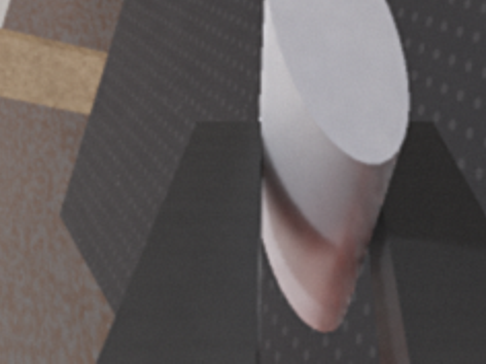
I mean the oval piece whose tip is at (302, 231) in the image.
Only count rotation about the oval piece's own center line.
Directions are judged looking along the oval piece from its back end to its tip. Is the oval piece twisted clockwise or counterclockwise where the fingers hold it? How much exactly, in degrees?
Counterclockwise, 15°
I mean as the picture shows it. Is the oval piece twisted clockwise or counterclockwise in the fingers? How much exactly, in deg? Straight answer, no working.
Counterclockwise, 15°
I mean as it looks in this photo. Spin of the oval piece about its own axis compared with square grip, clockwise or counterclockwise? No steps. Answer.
Counterclockwise
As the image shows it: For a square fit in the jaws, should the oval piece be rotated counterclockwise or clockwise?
Clockwise
